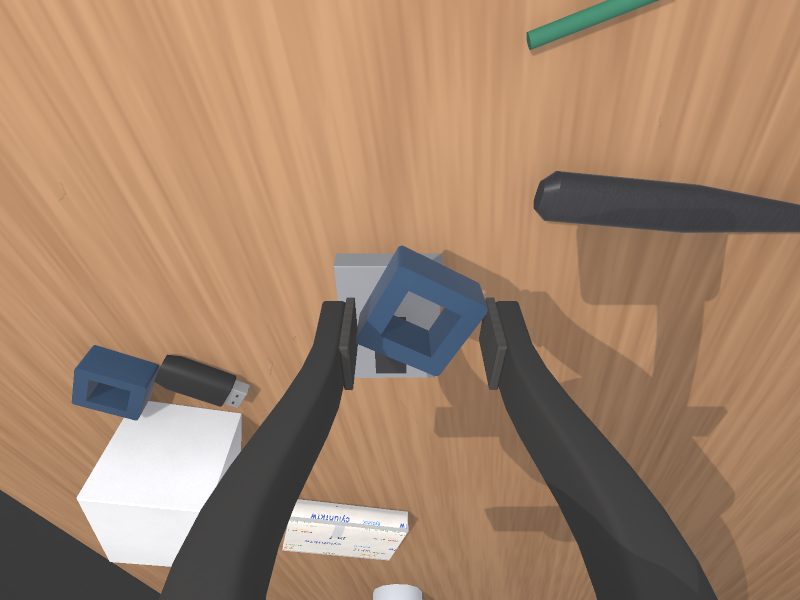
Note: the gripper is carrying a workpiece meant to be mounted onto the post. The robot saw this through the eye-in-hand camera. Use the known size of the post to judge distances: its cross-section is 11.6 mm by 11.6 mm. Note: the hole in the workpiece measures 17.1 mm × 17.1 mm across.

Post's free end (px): (391, 363)
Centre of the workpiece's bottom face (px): (418, 300)
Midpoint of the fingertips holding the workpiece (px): (419, 318)
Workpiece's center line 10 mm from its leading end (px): (419, 318)
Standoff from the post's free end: 3.9 mm
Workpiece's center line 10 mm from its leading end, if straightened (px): (420, 321)
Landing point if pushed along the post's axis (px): (418, 292)
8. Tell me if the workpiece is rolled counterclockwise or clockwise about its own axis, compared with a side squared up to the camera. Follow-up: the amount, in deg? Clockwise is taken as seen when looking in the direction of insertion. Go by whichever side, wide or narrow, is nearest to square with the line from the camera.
33 deg clockwise
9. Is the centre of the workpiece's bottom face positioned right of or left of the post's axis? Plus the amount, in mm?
9.8 mm right
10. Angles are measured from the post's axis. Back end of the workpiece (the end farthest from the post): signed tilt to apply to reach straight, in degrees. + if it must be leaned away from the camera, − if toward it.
8°
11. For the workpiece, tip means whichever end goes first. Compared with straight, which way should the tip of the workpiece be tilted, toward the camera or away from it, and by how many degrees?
Toward the camera, 8°
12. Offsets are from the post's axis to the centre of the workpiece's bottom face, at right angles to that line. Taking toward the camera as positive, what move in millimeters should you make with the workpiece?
-33.3 mm
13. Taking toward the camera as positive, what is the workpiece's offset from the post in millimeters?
33.3 mm
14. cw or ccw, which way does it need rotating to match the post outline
ccw
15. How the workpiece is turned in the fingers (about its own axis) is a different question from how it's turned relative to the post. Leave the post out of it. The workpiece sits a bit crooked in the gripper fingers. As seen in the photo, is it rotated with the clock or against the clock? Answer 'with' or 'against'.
with
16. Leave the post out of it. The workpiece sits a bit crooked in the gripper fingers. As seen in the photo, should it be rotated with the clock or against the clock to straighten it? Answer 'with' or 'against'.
against
